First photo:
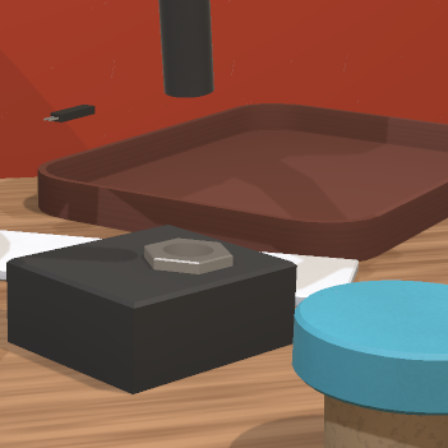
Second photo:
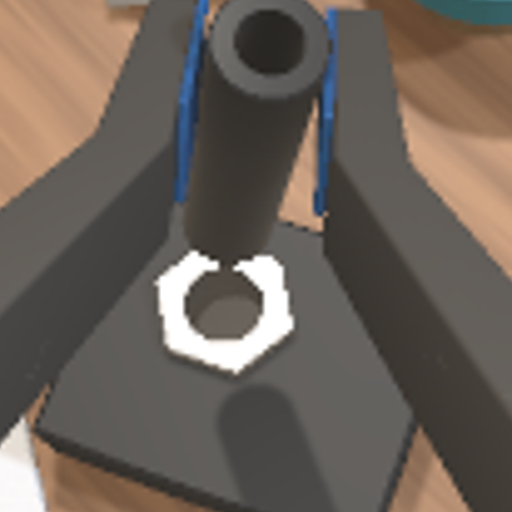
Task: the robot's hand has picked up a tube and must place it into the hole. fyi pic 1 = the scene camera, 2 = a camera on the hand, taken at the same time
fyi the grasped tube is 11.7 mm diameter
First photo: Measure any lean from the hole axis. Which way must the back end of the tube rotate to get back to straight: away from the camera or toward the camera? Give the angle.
Away from the camera, 7°

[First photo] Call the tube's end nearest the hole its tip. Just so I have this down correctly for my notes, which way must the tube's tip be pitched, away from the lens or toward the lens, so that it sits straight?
Toward

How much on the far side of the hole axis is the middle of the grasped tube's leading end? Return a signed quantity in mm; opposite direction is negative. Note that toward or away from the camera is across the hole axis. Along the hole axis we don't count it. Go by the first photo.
-4.0

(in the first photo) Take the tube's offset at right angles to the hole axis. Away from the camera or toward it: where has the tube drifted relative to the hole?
Toward it

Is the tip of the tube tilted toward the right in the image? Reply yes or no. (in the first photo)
yes

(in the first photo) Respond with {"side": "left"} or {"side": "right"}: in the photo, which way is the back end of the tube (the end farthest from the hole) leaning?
{"side": "left"}
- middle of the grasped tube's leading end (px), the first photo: (189, 90)
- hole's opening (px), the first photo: (188, 249)
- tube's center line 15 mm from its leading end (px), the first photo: (185, 26)
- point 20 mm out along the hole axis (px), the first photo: (190, 169)
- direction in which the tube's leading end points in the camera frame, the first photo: [0.04, 0.89, 0.45]
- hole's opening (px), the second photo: (223, 304)
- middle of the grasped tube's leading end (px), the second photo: (227, 222)
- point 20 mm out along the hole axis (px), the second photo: (211, 270)
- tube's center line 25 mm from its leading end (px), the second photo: (242, 162)
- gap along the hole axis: 39.6 mm
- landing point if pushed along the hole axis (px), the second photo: (249, 297)
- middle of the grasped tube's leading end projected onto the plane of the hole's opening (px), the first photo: (185, 254)
